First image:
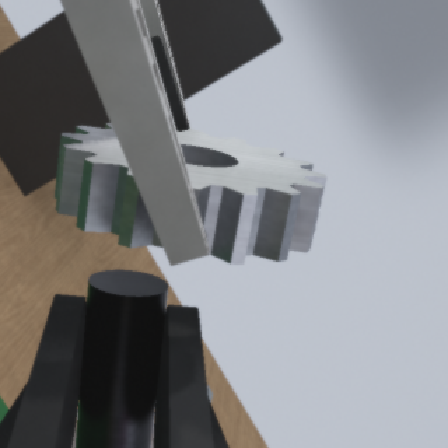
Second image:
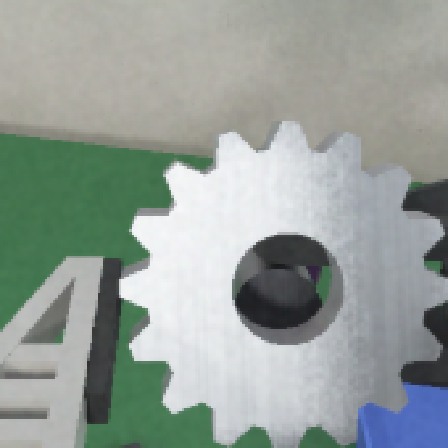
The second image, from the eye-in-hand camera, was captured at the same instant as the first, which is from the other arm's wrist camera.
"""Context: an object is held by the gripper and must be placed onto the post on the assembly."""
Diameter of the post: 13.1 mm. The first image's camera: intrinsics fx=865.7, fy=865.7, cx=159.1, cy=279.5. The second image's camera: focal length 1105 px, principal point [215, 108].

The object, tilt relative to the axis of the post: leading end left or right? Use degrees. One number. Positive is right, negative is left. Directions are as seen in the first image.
-3
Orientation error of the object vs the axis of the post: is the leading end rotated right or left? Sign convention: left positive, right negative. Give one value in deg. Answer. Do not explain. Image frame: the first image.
3
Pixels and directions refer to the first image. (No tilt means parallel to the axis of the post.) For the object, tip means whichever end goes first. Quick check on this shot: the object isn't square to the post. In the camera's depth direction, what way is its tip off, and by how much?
Away from the camera, 2°
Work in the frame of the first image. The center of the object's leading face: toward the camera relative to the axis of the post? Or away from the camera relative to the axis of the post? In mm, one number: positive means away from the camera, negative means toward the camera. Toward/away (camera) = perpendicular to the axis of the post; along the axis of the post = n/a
1
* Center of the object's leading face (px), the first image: [183, 216]
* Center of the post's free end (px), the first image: [128, 282]
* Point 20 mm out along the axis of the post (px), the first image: [140, 161]
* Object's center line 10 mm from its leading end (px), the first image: [194, 155]
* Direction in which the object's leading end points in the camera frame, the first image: [-0.15, 0.92, 0.35]
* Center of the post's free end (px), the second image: [277, 313]
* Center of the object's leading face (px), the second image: [279, 276]
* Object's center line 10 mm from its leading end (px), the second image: [287, 289]
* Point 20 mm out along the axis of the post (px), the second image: [288, 351]
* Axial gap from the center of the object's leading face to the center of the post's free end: 12 mm
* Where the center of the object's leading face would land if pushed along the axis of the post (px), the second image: [273, 260]
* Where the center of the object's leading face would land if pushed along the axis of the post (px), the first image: [176, 286]
